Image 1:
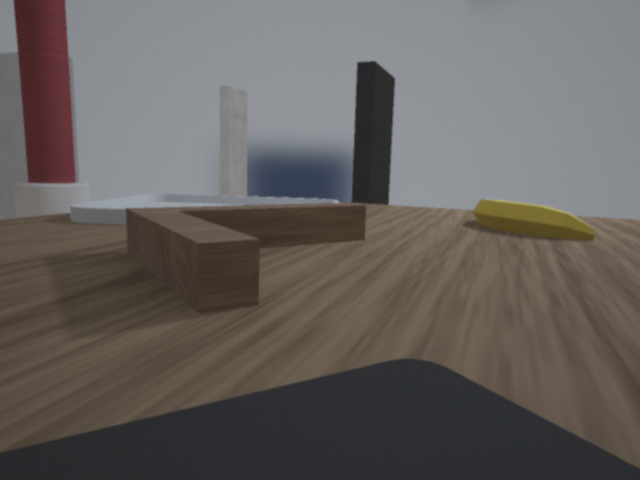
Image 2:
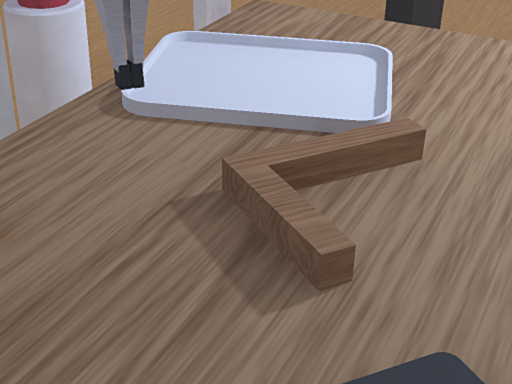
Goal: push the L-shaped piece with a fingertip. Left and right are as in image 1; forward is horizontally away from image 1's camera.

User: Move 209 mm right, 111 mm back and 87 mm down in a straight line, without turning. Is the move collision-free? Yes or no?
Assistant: Yes
